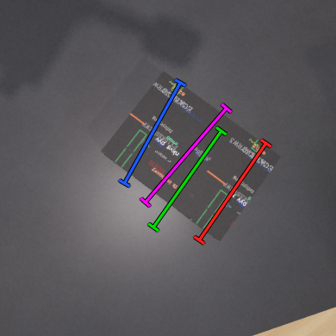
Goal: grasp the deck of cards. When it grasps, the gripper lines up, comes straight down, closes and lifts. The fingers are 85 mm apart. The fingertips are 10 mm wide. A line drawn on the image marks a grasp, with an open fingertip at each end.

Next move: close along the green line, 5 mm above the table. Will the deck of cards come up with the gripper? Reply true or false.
false
